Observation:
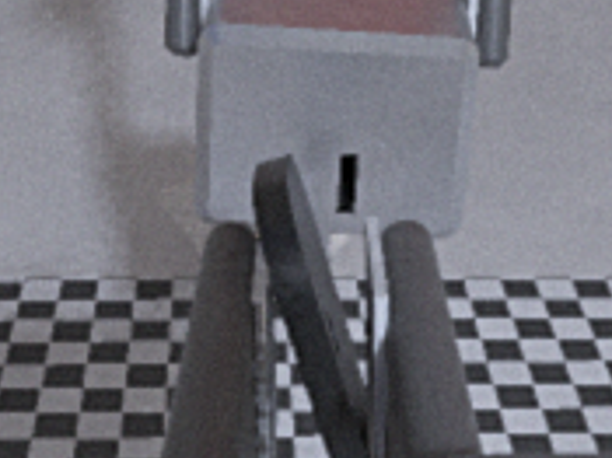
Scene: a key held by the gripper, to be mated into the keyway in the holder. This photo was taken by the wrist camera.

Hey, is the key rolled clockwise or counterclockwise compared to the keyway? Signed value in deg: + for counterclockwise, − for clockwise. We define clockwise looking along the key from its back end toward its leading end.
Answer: 20.2

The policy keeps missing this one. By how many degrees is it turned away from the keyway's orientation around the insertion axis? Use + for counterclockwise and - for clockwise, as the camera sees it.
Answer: 20.2°

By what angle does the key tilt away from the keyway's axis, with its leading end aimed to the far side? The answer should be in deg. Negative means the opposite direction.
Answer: 11.9

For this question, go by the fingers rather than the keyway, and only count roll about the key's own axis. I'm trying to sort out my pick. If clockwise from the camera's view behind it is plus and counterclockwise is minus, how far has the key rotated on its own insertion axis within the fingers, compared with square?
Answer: -16.0°

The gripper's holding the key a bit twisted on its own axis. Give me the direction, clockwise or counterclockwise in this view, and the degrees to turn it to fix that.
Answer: Clockwise, 16.0°

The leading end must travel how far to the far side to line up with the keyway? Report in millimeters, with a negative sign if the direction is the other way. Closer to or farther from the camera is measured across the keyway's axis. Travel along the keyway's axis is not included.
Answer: 0

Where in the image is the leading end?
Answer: [314, 200]

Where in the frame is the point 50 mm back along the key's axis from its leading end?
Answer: [315, 325]

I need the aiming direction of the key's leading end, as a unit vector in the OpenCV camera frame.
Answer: [-0.02, -0.25, 0.97]

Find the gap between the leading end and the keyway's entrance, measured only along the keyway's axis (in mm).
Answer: 6 mm

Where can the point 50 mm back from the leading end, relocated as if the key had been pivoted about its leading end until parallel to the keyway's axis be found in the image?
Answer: [305, 436]

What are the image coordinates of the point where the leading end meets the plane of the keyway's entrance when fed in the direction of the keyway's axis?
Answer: [315, 180]
